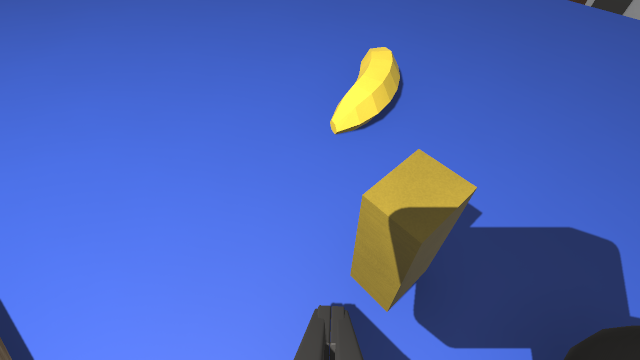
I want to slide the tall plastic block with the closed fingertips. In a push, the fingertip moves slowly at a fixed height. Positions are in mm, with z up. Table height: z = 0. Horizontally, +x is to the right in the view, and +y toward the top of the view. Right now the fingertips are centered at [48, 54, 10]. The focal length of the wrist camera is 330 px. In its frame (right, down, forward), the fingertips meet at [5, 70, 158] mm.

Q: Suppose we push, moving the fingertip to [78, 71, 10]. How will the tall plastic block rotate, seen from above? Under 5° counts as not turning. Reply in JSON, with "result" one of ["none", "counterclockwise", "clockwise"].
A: {"result": "counterclockwise"}
